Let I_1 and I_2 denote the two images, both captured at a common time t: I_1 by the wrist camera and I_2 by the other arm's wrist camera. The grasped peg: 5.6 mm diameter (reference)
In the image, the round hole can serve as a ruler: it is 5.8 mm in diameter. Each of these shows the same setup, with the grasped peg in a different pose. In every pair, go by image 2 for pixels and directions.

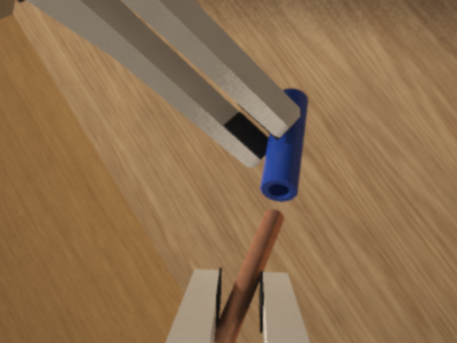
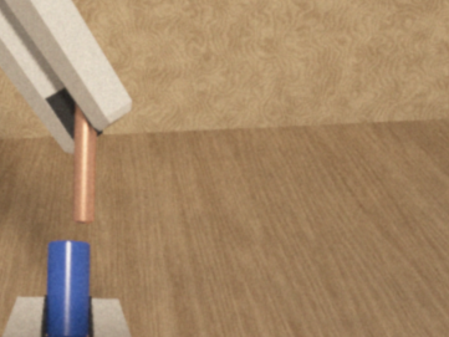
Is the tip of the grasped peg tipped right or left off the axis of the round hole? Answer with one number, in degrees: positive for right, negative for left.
0
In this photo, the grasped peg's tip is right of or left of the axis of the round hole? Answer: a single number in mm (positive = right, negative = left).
3.4
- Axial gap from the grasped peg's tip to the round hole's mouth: 5.2 mm

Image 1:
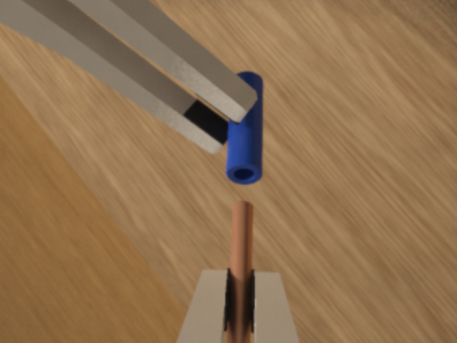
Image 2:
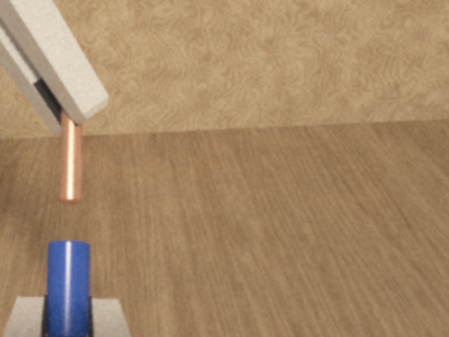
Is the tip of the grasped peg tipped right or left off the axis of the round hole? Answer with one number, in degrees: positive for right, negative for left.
0
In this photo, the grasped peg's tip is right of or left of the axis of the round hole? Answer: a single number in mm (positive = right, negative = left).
0.0
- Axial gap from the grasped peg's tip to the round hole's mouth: 9.9 mm

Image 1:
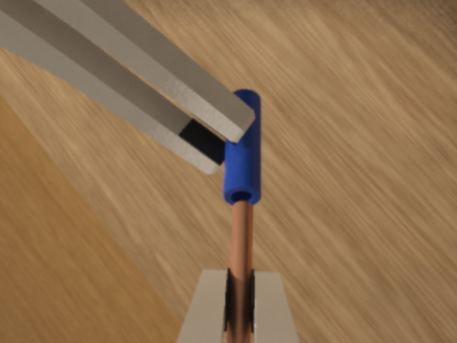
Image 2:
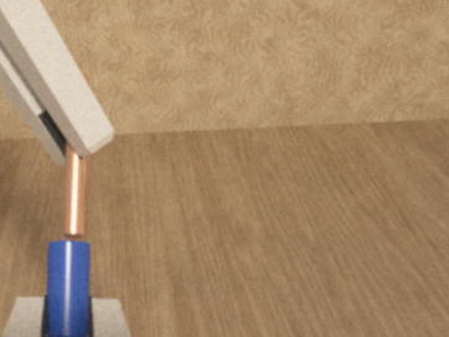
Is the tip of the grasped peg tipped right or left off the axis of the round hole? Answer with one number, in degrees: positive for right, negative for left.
-1
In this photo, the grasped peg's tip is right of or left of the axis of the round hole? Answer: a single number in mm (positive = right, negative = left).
1.0
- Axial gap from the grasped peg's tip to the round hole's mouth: 1.4 mm

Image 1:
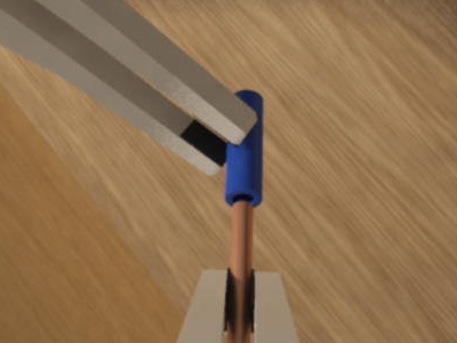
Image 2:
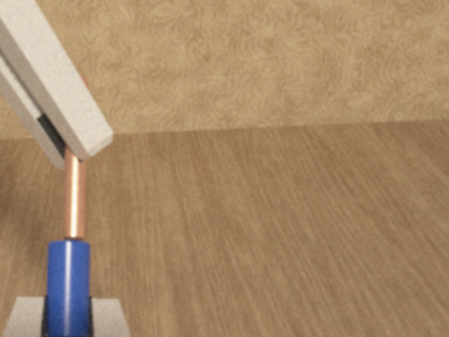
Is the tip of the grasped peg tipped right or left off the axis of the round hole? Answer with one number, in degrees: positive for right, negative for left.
0
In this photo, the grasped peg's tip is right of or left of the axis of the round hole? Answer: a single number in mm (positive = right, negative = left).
1.1
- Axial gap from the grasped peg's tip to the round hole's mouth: 0.6 mm

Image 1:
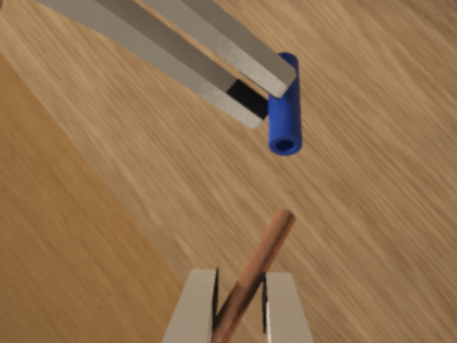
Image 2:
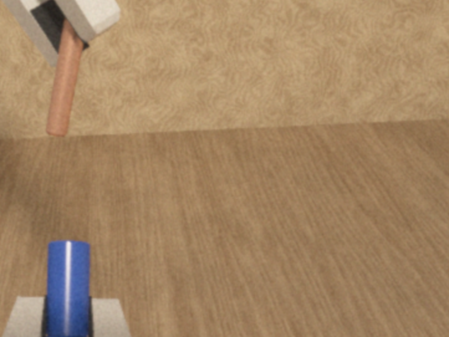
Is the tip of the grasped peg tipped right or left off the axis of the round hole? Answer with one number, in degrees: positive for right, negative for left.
-9
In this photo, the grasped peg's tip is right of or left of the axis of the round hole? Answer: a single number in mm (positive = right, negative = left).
-4.0
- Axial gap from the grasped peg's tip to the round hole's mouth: 27.0 mm

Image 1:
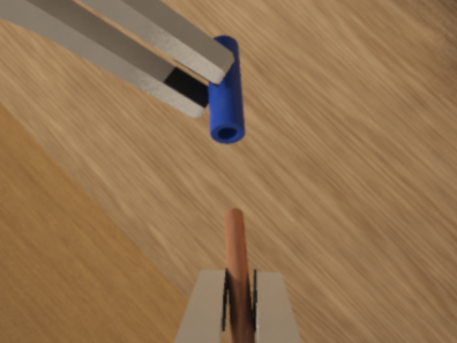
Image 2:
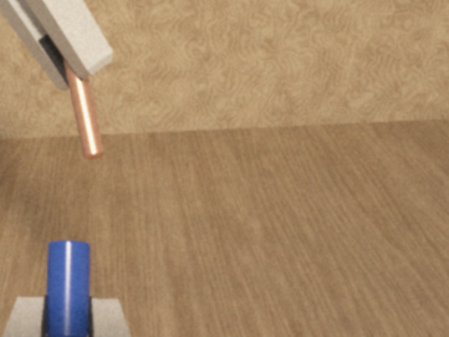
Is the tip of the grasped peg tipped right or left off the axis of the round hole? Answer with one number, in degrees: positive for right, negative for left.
13
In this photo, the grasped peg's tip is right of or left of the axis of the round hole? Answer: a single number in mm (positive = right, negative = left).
6.1
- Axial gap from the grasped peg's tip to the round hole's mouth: 22.7 mm
